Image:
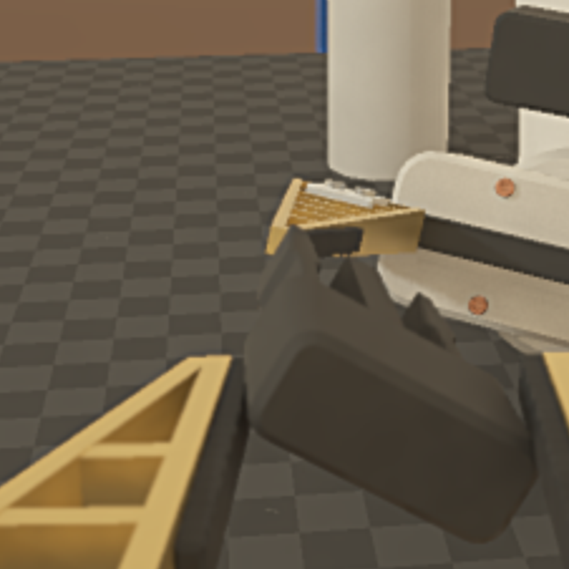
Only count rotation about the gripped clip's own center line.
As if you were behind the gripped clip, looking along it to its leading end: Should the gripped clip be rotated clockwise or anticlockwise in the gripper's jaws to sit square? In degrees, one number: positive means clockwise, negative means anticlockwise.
-32

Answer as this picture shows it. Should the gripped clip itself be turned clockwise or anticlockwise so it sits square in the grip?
anticlockwise

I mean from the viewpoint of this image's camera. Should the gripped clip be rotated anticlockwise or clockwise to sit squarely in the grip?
anticlockwise
